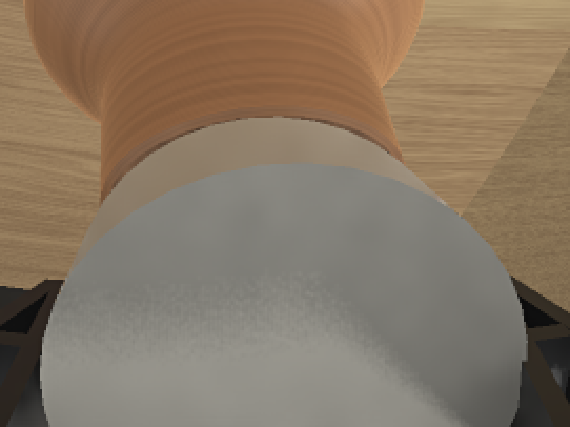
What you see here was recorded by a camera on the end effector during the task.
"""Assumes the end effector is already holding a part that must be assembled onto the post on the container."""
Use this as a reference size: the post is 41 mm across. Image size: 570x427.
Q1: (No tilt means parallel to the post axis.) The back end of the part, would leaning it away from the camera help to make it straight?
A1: Yes
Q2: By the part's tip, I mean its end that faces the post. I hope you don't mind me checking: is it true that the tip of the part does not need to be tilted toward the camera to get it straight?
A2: No
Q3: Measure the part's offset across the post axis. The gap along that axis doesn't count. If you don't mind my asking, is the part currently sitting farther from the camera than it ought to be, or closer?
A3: closer
